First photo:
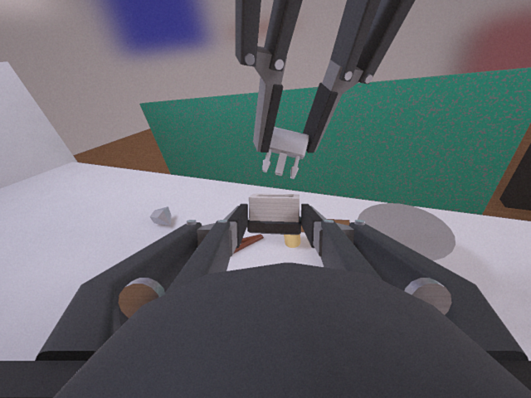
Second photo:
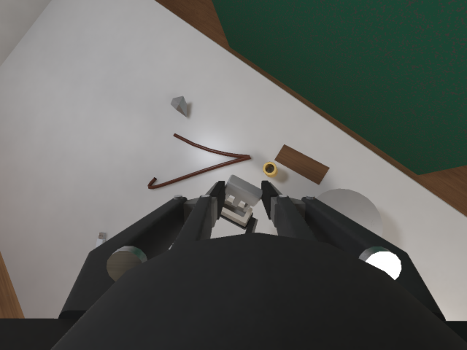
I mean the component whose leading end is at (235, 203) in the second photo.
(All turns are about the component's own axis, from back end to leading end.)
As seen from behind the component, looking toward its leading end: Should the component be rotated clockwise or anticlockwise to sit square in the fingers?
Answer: Anticlockwise
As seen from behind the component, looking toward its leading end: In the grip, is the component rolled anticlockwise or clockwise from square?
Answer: Clockwise
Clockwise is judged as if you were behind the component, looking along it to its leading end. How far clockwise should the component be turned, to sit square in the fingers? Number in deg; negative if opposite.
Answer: -22
